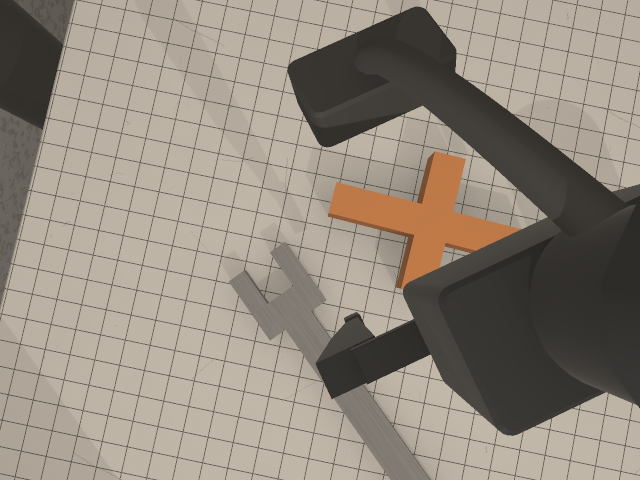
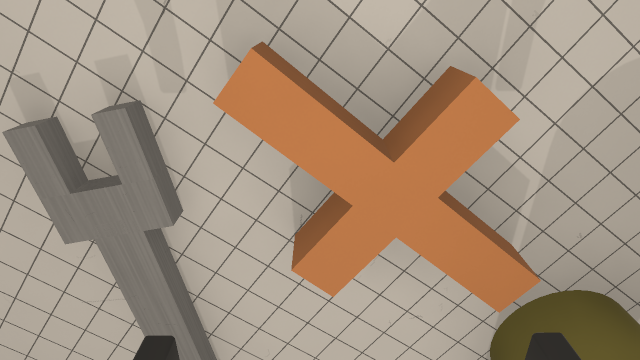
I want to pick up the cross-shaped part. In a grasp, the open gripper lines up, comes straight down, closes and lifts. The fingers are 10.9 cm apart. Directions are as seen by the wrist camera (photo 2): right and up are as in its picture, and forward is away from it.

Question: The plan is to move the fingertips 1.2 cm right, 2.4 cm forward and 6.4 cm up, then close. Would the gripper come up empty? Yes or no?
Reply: No

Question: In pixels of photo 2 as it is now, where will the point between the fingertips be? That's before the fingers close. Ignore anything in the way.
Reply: (379, 152)

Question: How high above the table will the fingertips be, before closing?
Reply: 0.9 cm

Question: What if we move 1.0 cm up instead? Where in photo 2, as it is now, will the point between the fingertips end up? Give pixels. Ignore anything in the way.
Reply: (352, 317)

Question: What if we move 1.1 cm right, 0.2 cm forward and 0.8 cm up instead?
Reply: (385, 321)
